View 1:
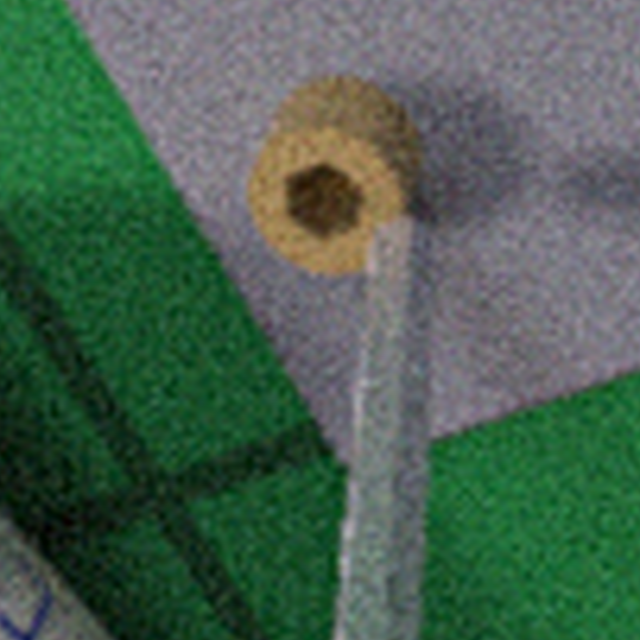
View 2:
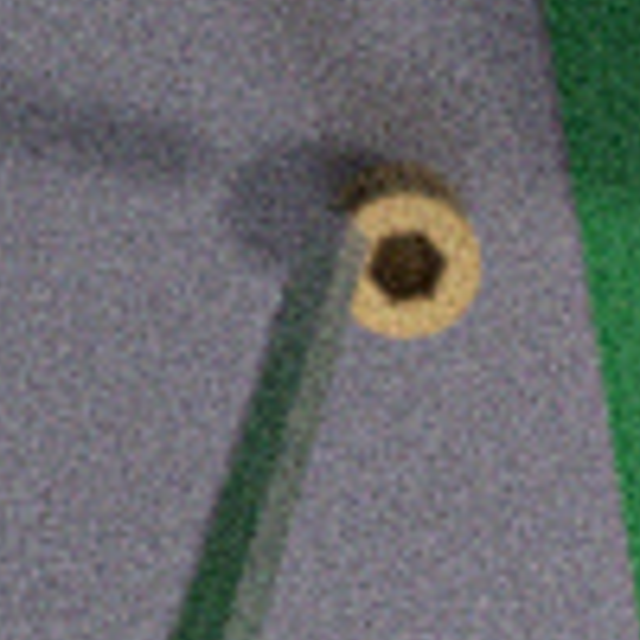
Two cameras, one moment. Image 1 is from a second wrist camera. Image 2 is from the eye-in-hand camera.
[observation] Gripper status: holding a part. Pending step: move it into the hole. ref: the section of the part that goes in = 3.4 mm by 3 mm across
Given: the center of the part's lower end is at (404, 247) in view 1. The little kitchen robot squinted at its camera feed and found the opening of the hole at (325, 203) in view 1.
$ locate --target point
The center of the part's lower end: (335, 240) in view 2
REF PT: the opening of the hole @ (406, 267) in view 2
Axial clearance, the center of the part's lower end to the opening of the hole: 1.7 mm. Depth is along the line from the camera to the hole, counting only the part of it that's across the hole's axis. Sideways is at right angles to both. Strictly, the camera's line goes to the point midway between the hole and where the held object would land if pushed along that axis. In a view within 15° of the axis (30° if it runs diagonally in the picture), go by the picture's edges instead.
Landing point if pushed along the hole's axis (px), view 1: (410, 228)
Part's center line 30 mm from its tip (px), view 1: (379, 604)
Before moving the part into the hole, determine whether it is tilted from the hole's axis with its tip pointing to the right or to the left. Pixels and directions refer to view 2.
Right
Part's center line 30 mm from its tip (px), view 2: (254, 503)
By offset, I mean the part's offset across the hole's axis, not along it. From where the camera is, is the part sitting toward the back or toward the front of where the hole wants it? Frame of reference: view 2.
front
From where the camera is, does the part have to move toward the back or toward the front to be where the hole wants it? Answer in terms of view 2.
back
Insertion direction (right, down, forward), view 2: [-0.16, -0.52, 0.84]
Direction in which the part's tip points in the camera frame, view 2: [0.00, -0.53, 0.85]
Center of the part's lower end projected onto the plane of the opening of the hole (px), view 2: (333, 228)
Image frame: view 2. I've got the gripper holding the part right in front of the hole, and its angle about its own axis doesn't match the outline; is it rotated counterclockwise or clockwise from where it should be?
It's rotated 9° clockwise from where it should be.
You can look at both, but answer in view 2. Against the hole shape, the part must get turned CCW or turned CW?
CCW
